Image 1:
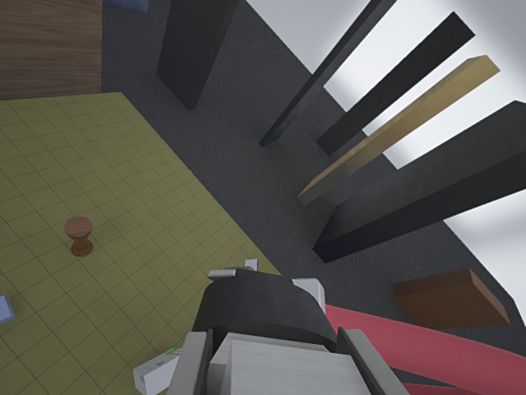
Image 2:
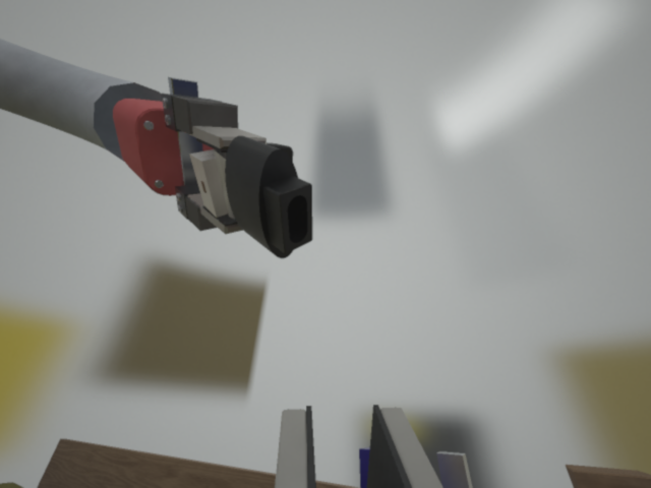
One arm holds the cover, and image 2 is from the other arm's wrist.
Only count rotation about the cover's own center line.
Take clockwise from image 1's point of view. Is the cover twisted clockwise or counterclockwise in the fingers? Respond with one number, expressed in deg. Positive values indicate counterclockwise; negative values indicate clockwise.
-10

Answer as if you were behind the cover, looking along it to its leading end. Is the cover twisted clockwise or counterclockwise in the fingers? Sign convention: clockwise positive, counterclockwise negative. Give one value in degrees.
10

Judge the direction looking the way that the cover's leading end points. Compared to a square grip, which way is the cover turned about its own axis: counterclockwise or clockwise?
Clockwise
